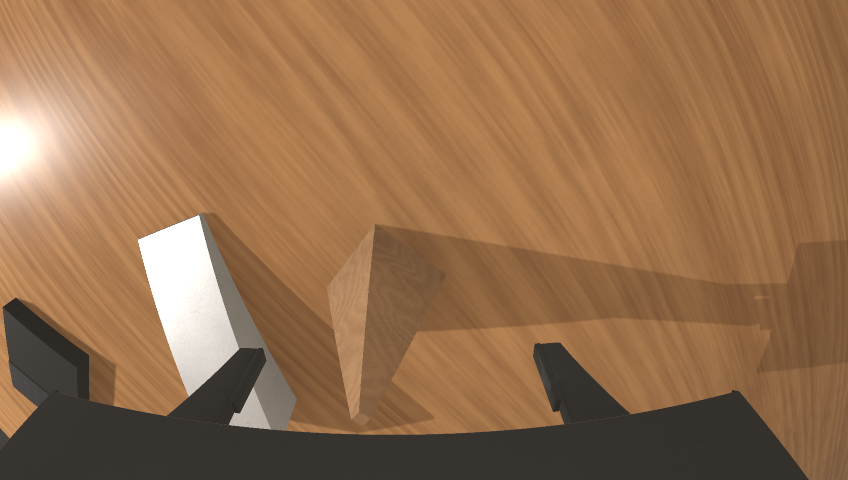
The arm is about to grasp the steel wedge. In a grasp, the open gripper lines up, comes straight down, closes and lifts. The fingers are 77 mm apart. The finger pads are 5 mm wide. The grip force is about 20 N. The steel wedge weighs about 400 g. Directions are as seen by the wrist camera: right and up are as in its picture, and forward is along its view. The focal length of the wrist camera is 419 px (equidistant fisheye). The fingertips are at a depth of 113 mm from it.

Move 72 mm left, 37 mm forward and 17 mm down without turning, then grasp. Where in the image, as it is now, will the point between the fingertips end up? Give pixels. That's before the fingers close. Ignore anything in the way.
[224, 363]

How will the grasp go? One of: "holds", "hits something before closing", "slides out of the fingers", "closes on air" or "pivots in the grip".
holds

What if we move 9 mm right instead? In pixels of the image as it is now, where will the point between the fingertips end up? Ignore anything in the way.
[427, 356]

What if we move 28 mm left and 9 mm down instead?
[300, 382]

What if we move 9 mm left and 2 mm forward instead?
[363, 353]

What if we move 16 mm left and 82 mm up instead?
[343, 66]
